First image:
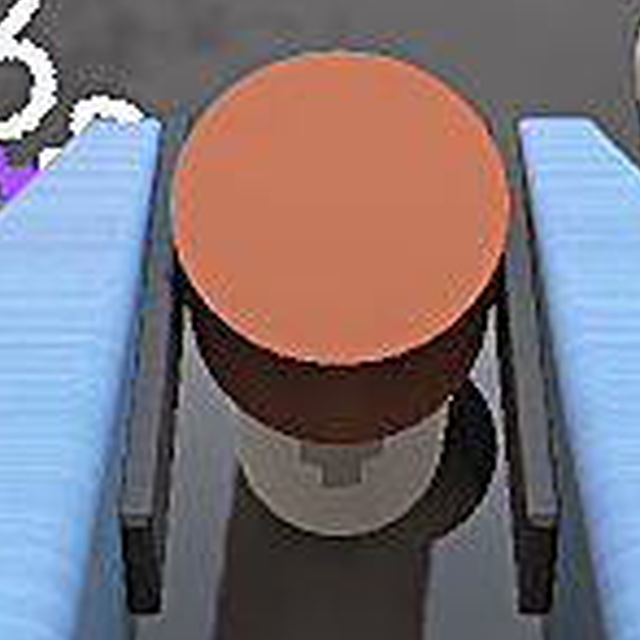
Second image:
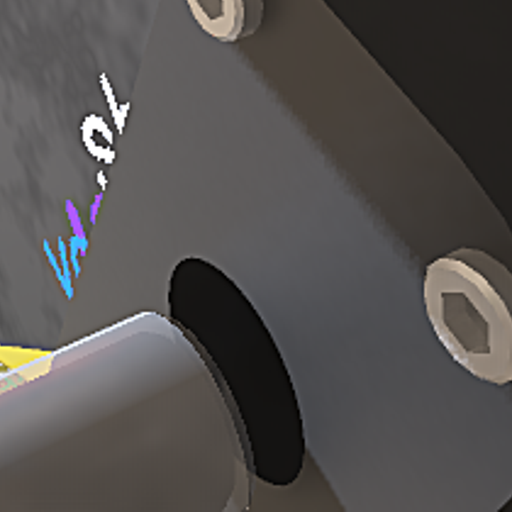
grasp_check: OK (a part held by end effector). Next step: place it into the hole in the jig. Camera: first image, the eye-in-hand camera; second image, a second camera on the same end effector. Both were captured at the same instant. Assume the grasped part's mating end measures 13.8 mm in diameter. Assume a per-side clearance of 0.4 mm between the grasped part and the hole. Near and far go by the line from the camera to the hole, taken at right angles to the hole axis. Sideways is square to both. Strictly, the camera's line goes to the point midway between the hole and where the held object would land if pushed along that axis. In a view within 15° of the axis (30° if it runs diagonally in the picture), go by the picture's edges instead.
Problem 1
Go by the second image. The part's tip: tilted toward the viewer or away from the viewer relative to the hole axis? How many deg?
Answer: 0 degrees
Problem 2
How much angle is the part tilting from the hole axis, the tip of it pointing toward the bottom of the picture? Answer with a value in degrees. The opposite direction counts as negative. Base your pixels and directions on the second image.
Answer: 0
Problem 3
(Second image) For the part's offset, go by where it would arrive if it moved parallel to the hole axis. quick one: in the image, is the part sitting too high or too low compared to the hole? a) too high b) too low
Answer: b
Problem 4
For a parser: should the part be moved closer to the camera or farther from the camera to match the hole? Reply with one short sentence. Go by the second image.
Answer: It should be moved closer to the camera.
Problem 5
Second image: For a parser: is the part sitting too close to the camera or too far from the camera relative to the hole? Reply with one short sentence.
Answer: It is too far from the camera.
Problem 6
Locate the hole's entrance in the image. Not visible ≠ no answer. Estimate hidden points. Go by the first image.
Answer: (390, 444)
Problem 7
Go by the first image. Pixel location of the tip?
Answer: (339, 438)
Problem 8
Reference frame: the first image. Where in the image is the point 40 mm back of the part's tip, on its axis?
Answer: (339, 217)
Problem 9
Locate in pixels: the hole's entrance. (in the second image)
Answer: (231, 368)
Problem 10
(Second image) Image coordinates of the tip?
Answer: (196, 410)
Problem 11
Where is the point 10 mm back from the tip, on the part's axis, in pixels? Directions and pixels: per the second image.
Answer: (70, 472)
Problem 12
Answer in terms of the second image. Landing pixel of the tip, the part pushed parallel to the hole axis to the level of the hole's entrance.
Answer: (222, 397)
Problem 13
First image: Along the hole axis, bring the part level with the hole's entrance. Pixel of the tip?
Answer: (339, 447)
